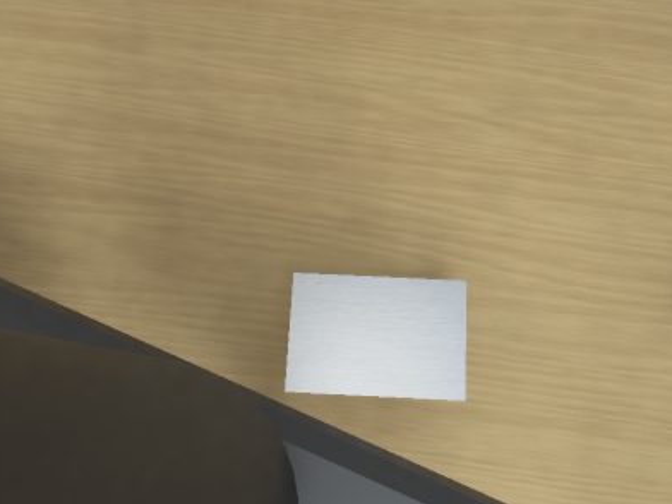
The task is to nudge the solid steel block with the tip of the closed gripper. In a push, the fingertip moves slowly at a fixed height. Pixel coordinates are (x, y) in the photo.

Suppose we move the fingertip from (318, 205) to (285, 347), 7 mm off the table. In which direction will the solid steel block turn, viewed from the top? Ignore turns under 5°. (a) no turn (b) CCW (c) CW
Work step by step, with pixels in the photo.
In the photo, it goes mostly down.
The center of mass is at (375, 338).
The push's line passes left of the center of mass.
Pushing down, left of the center of mass, turns it counterclockwise.
Answer: b
